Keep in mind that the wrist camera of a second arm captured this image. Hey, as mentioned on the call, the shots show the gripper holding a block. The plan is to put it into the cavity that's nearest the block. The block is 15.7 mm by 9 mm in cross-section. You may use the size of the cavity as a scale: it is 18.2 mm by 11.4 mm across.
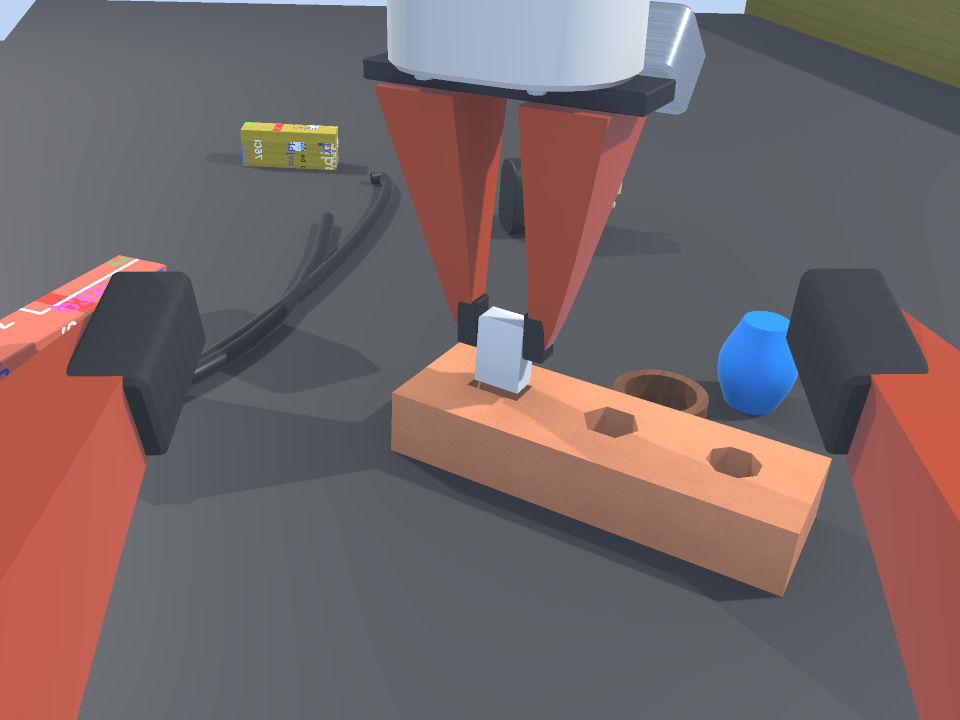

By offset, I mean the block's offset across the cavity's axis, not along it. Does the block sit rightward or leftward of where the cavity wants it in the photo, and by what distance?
Rightward, 0.6 mm
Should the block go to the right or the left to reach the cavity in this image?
The left
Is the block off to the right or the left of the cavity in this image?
The right
